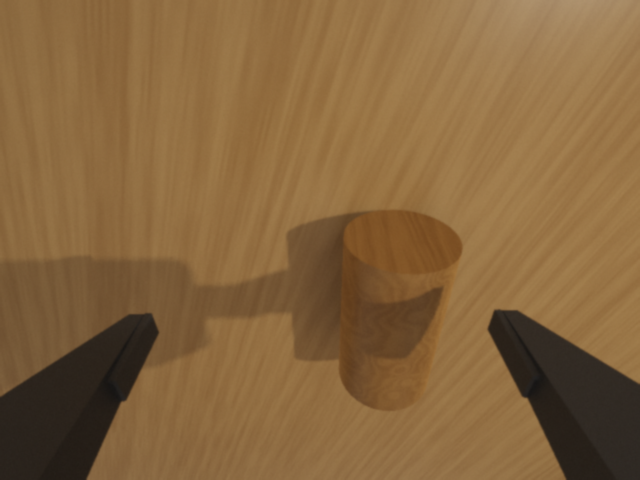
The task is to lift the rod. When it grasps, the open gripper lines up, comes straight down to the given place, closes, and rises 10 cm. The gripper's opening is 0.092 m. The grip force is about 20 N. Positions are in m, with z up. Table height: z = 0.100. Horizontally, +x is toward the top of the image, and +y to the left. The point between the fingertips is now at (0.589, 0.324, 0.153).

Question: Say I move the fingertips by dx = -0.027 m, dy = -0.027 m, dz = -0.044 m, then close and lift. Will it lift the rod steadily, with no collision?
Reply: Yes

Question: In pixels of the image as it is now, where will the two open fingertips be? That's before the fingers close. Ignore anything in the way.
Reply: (277, 289) and (495, 287)
